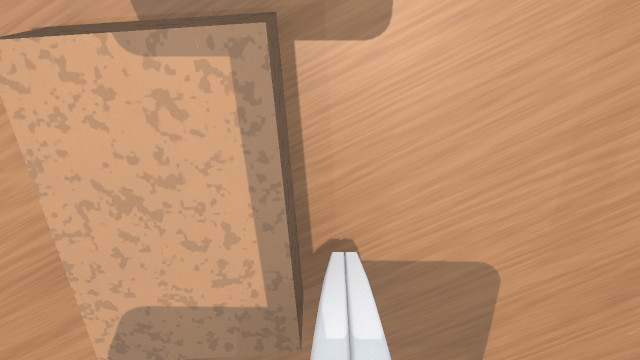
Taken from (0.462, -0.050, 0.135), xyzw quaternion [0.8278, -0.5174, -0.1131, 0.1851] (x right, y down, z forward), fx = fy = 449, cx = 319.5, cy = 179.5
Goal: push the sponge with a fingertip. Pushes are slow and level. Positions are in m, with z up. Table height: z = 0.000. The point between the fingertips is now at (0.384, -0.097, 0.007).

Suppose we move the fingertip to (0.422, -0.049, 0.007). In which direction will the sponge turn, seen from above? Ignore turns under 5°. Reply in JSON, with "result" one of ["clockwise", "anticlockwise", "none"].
{"result": "anticlockwise"}
